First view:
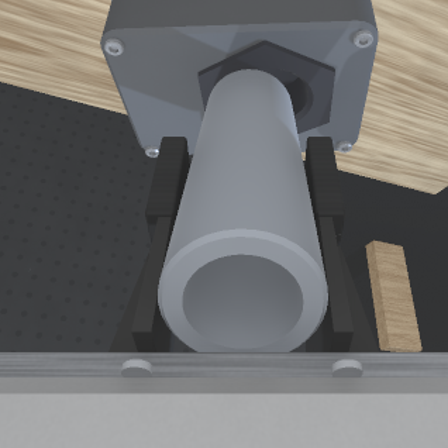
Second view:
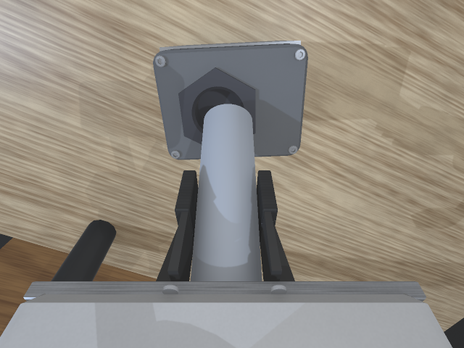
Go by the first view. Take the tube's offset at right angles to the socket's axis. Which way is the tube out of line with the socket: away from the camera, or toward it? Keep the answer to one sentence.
It is out of line toward the camera.
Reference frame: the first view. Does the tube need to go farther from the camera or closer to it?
Farther from the camera, by 3.4 mm.
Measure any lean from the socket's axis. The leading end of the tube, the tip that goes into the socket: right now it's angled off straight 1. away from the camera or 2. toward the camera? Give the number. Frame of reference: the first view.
1
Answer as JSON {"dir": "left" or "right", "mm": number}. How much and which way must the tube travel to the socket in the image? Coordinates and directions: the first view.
{"dir": "right", "mm": 6.2}
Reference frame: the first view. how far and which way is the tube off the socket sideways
6.2 mm left
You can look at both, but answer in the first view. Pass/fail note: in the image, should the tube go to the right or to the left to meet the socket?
To the right
